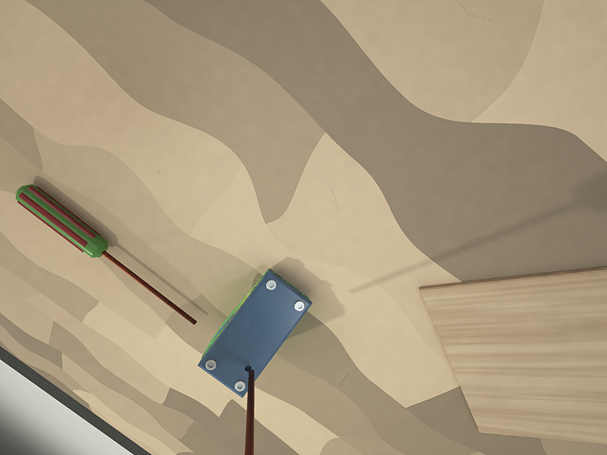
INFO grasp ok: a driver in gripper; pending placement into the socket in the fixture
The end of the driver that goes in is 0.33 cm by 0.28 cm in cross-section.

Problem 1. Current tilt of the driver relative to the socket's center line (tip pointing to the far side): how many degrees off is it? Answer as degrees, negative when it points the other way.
-5
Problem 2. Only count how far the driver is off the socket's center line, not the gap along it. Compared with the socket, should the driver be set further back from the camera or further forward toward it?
Further back
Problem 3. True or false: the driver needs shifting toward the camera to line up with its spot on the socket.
False
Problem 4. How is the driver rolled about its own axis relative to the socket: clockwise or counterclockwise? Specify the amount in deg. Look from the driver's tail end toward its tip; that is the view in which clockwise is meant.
Hard to tell from this view: probably between 16° clockwise and 23° counterclockwise. A closer look or another angle would help.
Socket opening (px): [248, 368]
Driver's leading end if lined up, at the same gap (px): [247, 374]
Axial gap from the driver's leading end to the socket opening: 9.9 mm
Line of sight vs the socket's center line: 18°
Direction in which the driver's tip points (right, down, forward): [-0.12, -0.05, 0.99]
